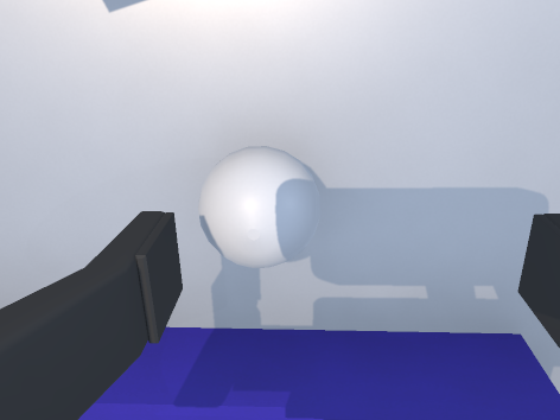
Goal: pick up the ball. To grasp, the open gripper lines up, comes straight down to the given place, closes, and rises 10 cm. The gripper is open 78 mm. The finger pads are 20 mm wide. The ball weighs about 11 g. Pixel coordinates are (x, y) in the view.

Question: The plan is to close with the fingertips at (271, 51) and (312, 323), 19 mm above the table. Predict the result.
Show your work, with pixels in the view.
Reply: Way in: clear.
The fingers overlap it by 14 mm from their tips.
Width at the pads: 31 mm
Once gripped, the pads press on it about 10° from head-on.
Weight: about 11 g
Center of mass: (260, 207), 8 mm horizontally from the middle of where it's gripped
The pads can hold that.
Answer: It's held firmly, and lifts cleanly.
